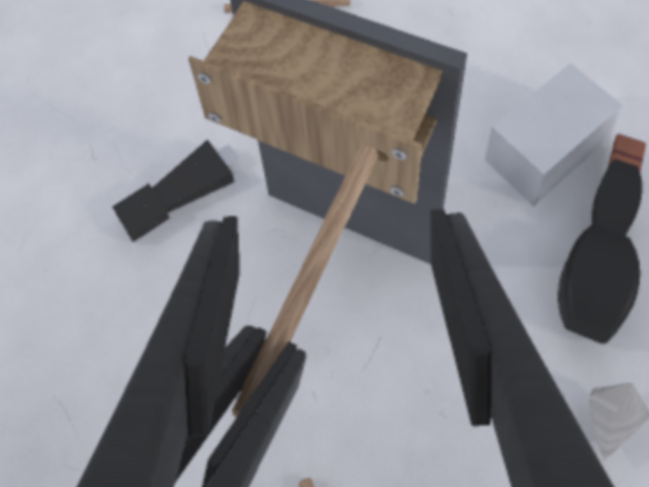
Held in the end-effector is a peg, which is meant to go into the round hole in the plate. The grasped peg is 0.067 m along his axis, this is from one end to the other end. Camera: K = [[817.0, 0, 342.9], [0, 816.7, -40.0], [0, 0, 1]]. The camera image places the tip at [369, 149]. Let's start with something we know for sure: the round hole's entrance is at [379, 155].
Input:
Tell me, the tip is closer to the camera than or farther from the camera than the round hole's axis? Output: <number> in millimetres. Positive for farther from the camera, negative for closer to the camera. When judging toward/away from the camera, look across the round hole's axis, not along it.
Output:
-23.6
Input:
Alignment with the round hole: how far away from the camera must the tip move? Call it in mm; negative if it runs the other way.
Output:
23.6
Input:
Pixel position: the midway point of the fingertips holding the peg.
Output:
[274, 352]
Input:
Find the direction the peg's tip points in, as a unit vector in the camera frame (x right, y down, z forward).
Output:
[0.41, -0.68, 0.60]
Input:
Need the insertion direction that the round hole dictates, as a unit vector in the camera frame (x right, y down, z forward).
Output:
[0.41, -0.68, 0.60]
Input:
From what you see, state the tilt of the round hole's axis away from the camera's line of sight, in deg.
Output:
63.5 degrees
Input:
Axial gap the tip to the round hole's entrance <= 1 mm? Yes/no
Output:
no
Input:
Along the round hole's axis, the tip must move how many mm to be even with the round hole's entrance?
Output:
11.5 mm
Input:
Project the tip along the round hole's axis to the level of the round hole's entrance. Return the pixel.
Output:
[387, 113]
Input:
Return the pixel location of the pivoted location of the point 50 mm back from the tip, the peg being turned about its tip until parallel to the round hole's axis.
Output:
[279, 337]
